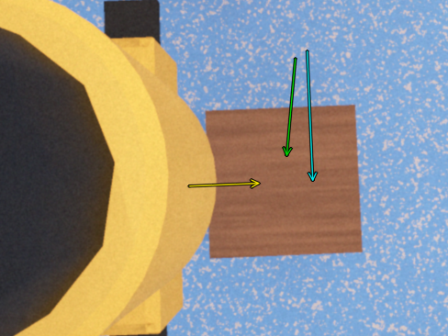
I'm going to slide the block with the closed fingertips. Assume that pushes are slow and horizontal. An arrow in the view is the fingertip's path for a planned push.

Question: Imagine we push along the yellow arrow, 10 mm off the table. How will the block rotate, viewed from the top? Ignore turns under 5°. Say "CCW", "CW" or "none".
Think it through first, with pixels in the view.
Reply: The push goes from [189, 186] to [258, 183].
In the view, it goes mostly right.
The center of mass is at [284, 181].
The push's line passes through the center of mass.
Pushing right, through the center of mass, slides it with almost no turn.
Answer: none
